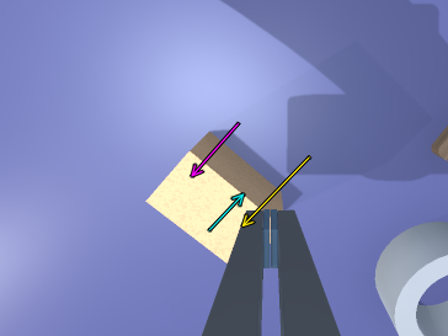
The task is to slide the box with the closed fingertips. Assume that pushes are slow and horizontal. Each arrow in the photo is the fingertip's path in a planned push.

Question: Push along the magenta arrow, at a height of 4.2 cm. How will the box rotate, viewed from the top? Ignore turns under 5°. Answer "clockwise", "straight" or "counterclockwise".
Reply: counterclockwise
